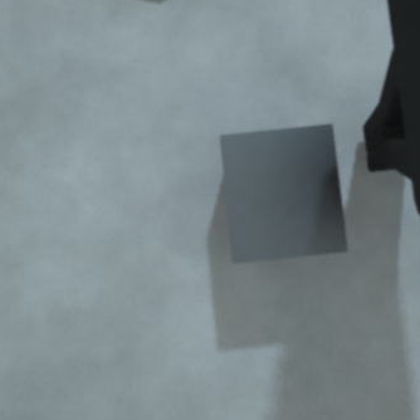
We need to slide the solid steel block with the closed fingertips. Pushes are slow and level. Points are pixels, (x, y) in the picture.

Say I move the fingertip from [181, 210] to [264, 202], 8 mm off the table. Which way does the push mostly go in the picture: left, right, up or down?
right

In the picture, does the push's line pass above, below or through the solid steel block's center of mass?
Through it

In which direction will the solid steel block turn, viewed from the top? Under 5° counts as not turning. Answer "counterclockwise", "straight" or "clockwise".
straight
